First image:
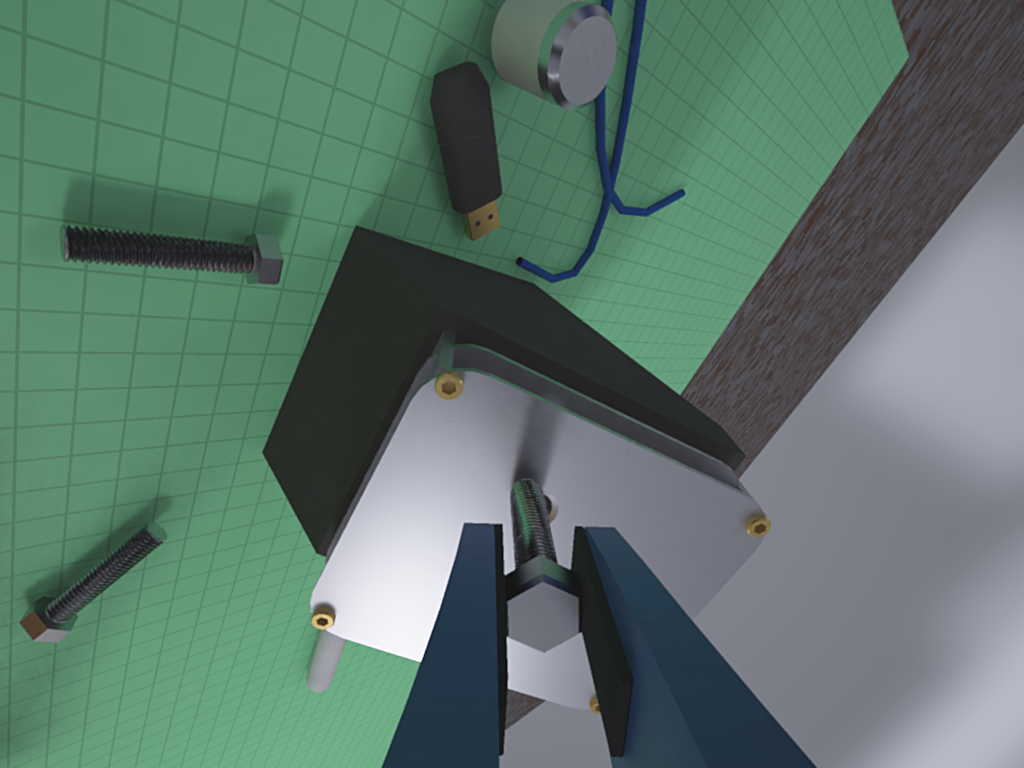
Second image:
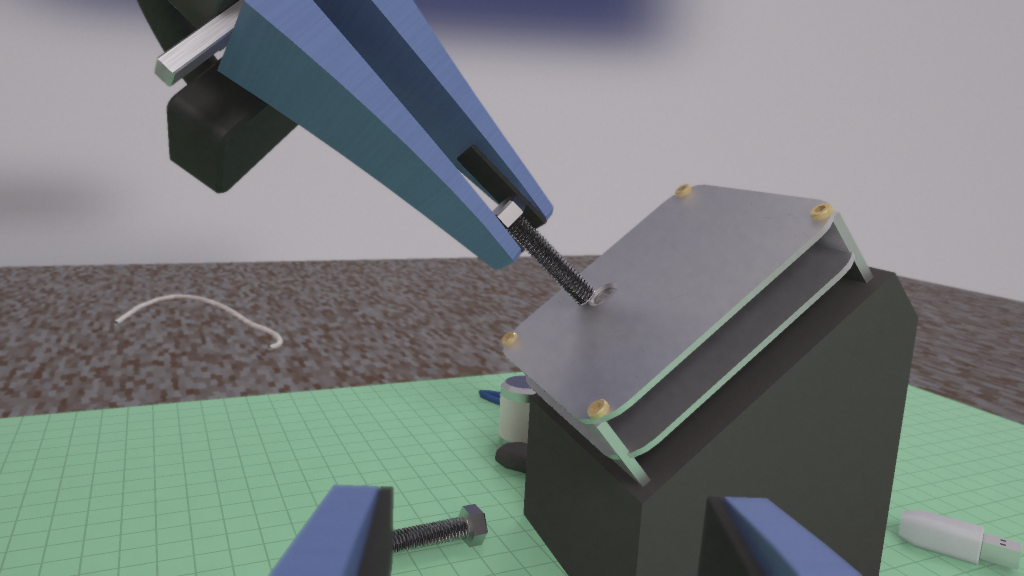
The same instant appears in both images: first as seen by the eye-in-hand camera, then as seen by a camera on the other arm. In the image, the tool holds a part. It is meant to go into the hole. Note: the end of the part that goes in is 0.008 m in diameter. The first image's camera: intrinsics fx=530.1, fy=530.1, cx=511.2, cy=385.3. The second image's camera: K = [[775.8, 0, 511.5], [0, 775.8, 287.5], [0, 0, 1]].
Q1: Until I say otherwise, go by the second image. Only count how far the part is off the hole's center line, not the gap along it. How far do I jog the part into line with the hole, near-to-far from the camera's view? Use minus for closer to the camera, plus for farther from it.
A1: -3 mm

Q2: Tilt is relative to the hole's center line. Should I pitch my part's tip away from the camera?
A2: Yes.

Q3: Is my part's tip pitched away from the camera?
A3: No.

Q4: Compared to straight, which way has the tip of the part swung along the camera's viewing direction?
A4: Toward the camera

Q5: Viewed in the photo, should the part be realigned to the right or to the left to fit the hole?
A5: Right

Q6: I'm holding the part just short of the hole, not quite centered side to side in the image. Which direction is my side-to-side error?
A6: Leftward.

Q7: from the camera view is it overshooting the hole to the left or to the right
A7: to the left

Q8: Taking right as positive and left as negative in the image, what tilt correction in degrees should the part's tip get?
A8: -8°

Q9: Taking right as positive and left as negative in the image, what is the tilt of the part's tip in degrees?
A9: 8°

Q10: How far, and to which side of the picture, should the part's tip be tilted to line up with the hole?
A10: 8° to the left
